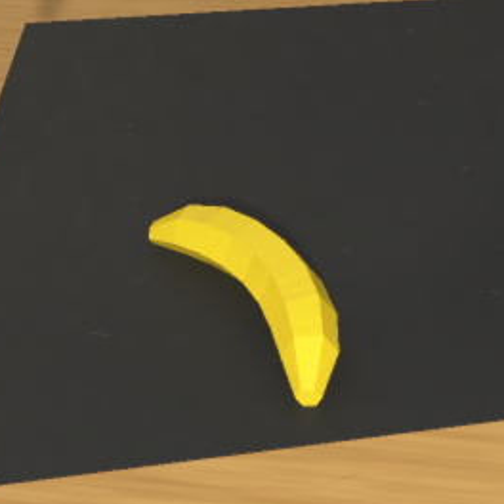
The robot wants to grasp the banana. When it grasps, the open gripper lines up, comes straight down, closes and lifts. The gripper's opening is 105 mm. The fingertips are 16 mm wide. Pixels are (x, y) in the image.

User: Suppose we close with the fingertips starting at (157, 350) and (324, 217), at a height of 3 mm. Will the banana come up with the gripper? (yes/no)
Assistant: yes
